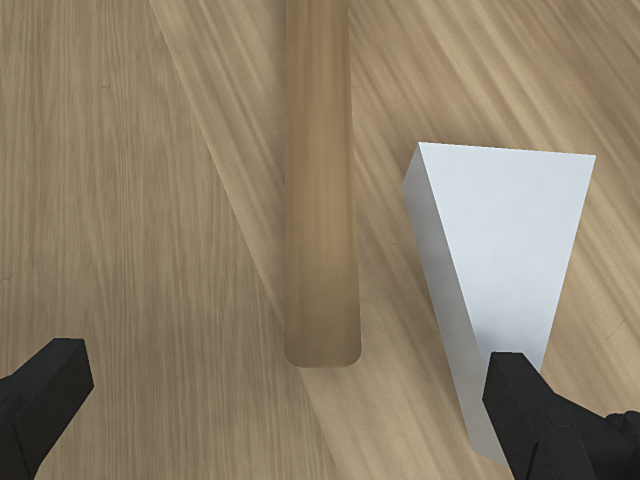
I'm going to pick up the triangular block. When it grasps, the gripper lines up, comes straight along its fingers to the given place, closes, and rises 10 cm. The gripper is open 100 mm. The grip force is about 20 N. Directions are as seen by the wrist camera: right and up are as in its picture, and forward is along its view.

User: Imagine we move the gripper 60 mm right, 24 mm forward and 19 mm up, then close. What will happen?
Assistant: It's held firmly, and lifts cleanly.
